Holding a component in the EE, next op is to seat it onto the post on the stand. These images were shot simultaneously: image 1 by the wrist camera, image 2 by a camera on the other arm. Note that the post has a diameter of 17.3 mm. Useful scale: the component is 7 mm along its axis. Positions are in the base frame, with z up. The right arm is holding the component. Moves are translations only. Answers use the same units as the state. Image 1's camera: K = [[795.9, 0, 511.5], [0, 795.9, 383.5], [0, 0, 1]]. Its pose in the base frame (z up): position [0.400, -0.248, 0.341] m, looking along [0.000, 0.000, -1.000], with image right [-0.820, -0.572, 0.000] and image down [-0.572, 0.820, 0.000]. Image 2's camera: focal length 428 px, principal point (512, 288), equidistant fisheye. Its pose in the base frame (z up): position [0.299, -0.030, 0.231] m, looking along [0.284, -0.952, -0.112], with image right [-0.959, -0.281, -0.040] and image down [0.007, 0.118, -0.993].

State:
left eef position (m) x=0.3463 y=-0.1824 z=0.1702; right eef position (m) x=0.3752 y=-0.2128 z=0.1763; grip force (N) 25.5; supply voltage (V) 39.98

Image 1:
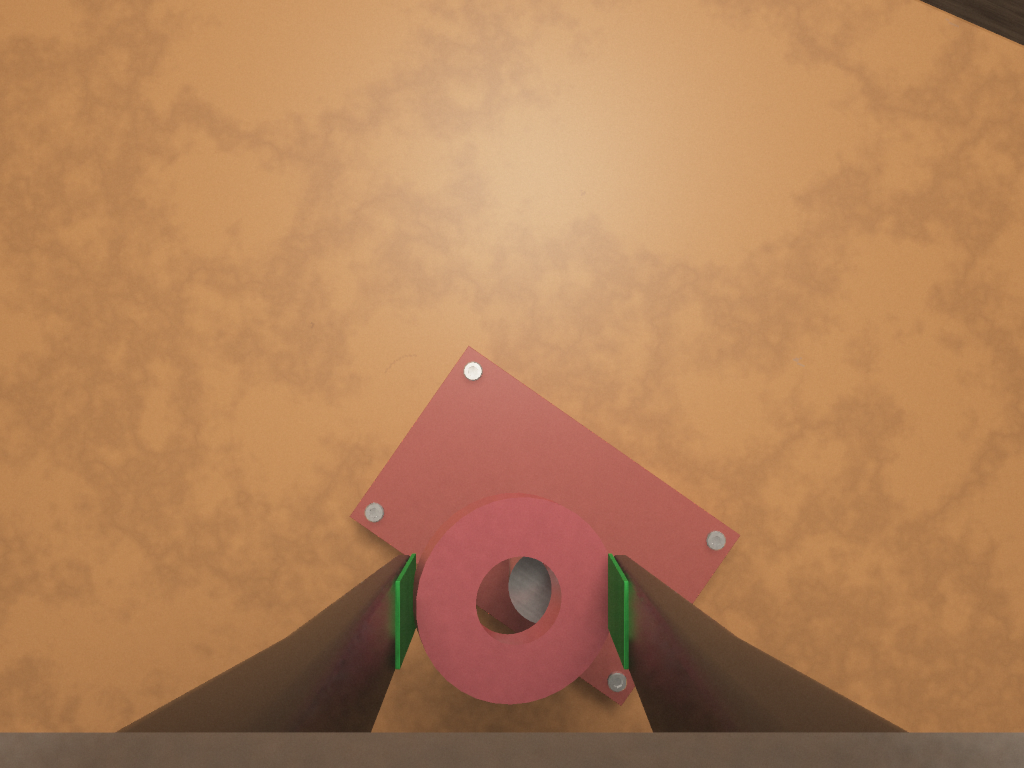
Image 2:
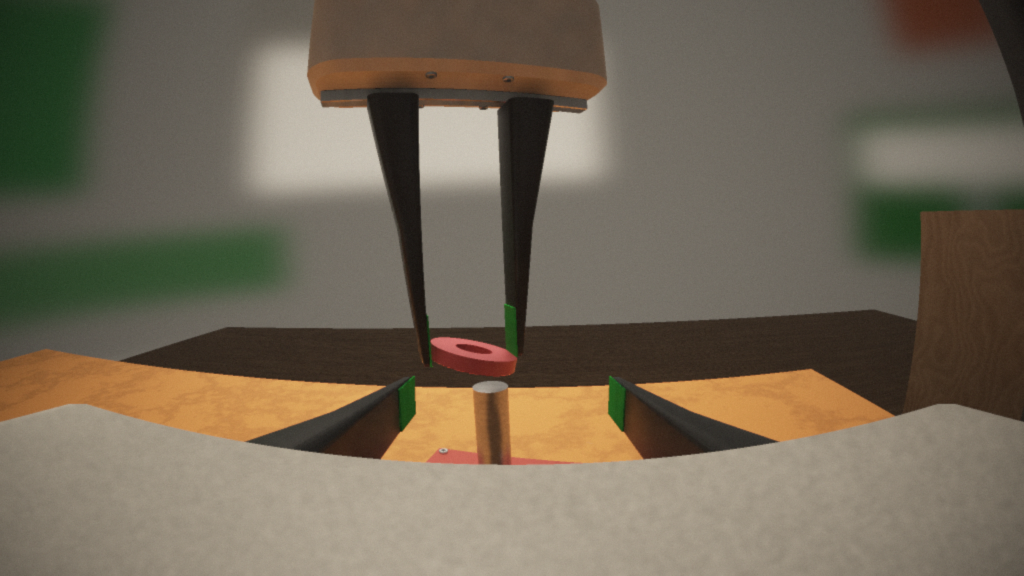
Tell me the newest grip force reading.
25.5 N
